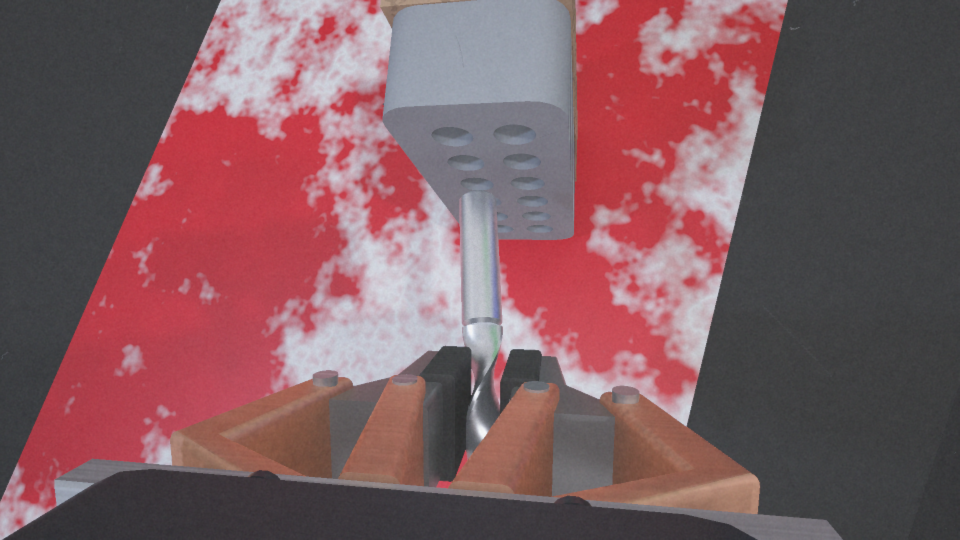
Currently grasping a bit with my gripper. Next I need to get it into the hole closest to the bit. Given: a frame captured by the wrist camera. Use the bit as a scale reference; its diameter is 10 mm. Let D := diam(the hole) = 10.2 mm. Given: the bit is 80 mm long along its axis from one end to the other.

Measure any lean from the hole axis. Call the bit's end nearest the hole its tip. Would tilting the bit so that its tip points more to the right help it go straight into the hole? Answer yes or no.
yes
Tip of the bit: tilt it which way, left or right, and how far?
4.8° to the right
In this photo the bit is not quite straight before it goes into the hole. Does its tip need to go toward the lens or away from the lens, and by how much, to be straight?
Toward the lens, 10.3°
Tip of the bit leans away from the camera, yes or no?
Yes
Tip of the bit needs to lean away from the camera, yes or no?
No
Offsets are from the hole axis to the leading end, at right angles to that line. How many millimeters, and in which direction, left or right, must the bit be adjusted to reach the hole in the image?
3.8 mm, left
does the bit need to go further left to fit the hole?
yes
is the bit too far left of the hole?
no
